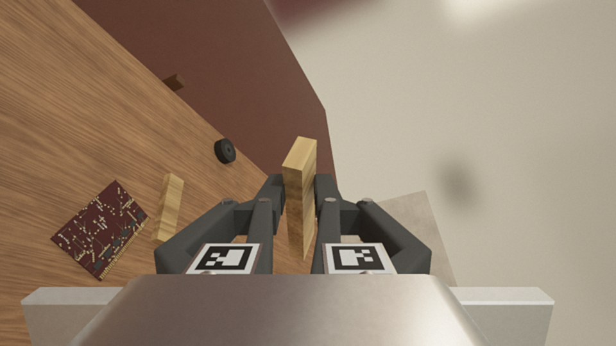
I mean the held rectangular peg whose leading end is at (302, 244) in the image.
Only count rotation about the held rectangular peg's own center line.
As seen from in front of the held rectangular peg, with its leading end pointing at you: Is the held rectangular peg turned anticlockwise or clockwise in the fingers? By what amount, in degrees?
18 deg anticlockwise

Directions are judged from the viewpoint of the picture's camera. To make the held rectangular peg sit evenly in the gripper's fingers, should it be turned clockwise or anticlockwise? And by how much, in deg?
18 deg anticlockwise

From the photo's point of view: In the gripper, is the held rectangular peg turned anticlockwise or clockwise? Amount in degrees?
18 deg clockwise

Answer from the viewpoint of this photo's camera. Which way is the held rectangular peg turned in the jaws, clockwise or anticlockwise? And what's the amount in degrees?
18 deg clockwise
